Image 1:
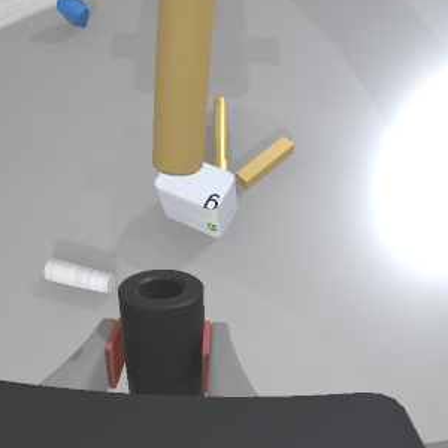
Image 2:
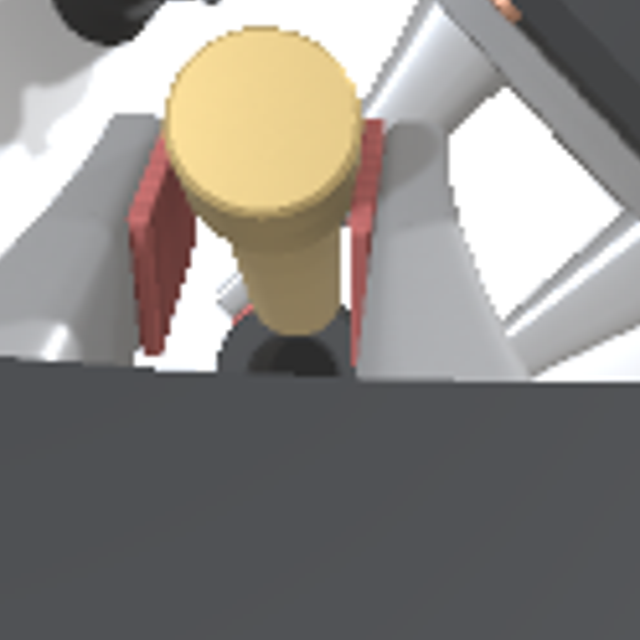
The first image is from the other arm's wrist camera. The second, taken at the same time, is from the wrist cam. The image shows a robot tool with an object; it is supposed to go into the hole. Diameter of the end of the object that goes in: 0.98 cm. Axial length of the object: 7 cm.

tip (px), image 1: (177, 168)
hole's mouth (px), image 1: (160, 286)
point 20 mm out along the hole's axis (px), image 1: (157, 205)
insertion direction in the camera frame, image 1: [-0.02, 0.96, 0.29]
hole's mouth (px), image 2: (294, 379)
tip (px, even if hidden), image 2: (296, 292)
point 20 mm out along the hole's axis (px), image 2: (274, 387)
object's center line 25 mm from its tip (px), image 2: (287, 248)
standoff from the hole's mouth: 31 mm
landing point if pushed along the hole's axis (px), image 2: (323, 294)
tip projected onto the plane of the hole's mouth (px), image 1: (180, 308)
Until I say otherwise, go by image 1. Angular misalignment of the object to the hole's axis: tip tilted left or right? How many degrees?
left, 2°
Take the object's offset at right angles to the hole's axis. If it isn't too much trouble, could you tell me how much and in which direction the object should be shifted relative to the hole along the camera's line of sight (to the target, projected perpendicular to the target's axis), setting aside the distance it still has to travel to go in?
10 mm away from the camera
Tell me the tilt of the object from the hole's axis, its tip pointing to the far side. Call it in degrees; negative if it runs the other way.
+9
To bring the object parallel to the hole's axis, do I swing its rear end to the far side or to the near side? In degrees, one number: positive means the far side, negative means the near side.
+9
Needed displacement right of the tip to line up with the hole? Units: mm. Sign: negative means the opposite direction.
-4
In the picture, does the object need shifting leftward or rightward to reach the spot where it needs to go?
It needs shifting leftward.
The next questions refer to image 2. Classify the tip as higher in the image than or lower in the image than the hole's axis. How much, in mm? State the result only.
higher, 11 mm
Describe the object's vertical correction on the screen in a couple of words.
Move it down
